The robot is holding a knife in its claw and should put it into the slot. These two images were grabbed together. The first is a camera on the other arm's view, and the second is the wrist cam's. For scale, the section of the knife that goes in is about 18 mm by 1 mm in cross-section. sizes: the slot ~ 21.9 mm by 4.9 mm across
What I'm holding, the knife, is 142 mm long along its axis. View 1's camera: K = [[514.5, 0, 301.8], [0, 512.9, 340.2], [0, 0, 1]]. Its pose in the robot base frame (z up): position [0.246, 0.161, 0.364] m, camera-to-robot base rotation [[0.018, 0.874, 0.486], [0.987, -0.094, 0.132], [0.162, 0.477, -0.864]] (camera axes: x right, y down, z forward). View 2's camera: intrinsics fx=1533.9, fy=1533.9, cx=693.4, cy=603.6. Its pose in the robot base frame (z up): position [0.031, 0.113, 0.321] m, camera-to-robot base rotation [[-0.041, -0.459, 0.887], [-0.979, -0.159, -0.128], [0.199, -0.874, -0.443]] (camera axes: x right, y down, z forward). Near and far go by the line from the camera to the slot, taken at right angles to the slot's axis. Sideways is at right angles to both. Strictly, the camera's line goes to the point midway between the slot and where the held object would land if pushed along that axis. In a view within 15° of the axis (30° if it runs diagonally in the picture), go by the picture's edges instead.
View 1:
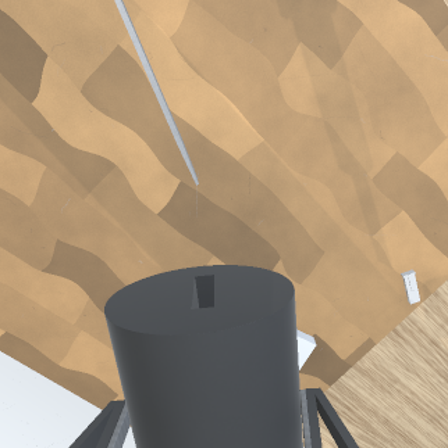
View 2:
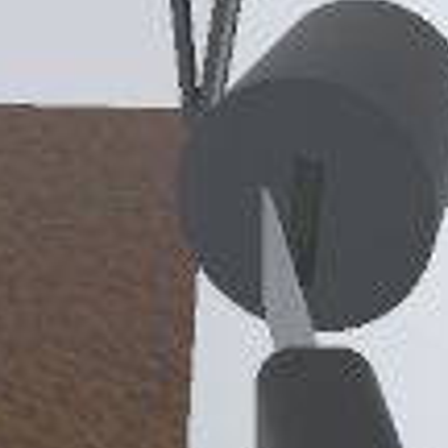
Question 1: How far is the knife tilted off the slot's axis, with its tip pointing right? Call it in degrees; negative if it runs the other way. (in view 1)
17
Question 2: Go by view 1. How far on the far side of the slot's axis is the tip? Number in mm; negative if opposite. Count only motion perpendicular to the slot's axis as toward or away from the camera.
-4.5
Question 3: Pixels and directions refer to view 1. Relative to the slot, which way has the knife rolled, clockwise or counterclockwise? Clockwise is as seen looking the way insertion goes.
counterclockwise
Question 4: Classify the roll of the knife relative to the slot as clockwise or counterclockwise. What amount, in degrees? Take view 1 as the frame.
counterclockwise, 4 deg
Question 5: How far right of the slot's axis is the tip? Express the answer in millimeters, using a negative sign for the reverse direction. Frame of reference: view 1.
1.7
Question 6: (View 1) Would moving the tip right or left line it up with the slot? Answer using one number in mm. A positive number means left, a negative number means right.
1.7
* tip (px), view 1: (196, 180)
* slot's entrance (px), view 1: (203, 290)
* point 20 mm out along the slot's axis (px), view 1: (191, 205)
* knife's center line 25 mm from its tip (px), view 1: (140, 50)
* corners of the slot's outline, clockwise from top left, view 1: (194, 276), (214, 274), (214, 306), (191, 309)
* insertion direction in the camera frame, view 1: [0.04, 0.89, 0.45]
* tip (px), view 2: (264, 242)
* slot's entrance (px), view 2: (303, 224)
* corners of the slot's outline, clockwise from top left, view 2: (294, 157), (324, 163), (312, 288), (283, 282)
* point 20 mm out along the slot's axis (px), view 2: (282, 260)
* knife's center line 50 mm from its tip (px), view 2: (305, 387)
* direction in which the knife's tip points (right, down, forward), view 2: [-0.32, -0.55, 0.77]
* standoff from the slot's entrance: 26.0 mm
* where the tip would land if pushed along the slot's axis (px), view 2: (294, 196)
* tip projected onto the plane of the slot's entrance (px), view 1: (211, 296)
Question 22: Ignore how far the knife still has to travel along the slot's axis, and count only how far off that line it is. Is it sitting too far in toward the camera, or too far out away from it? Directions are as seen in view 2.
Too far in toward the camera
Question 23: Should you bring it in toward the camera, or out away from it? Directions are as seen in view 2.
Out away from it
